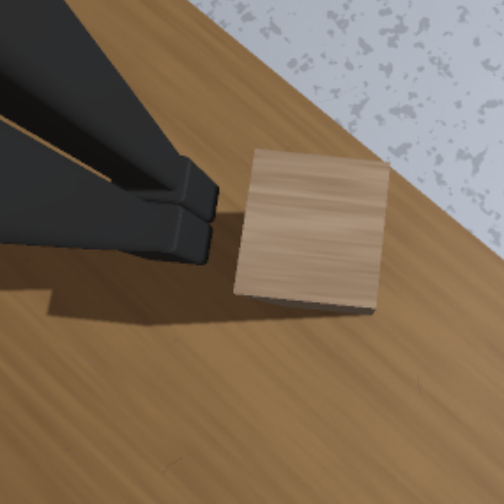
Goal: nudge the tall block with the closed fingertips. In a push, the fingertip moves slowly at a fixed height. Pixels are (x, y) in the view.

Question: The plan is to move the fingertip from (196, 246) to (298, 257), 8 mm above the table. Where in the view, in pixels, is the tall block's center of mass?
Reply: (325, 248)

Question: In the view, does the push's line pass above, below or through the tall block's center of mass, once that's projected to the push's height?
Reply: Through it

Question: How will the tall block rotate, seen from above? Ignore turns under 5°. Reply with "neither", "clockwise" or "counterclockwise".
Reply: neither
